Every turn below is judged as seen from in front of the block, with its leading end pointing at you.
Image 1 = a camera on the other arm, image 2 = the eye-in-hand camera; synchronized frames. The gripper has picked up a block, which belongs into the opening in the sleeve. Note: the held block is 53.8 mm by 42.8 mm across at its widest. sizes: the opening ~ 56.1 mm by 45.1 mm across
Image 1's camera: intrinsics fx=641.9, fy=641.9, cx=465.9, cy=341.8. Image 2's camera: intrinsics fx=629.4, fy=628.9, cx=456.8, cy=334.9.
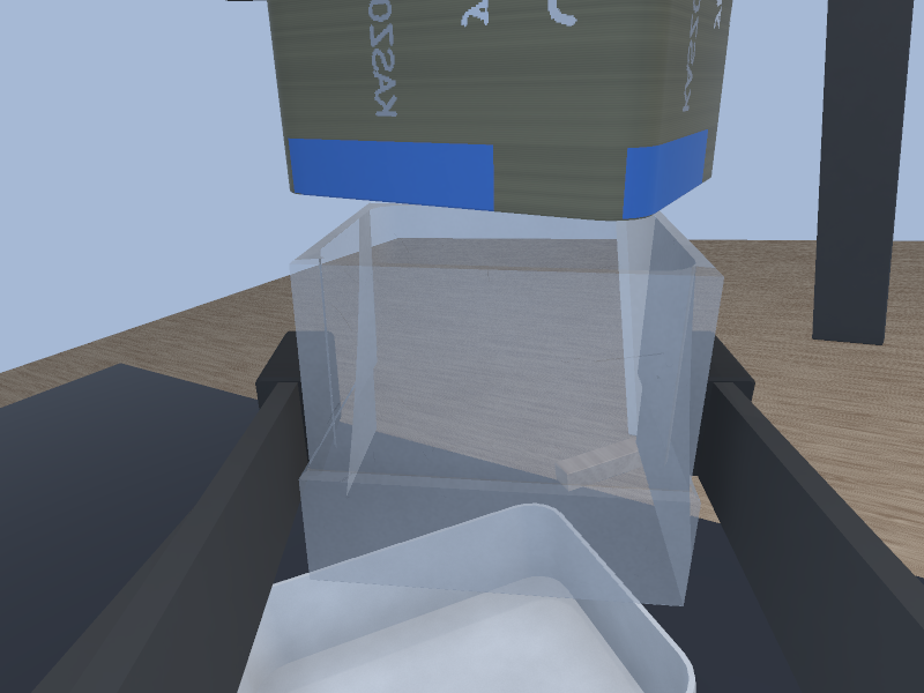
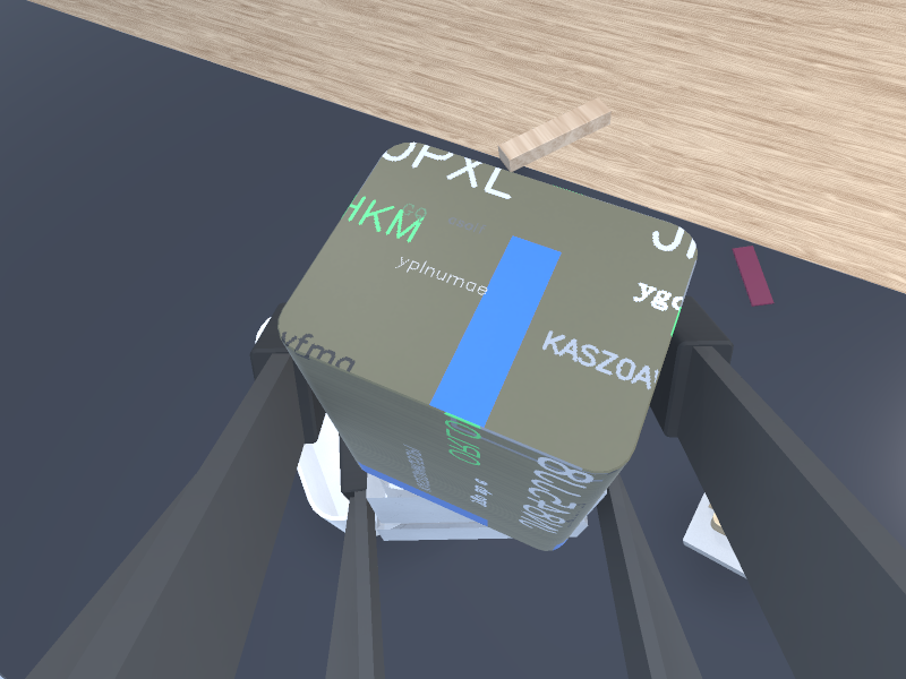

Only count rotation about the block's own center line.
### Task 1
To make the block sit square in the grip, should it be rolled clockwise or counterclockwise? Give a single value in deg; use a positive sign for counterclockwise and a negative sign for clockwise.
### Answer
-25
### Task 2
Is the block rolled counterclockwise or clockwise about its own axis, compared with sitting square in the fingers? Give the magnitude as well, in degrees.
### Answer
25° counterclockwise
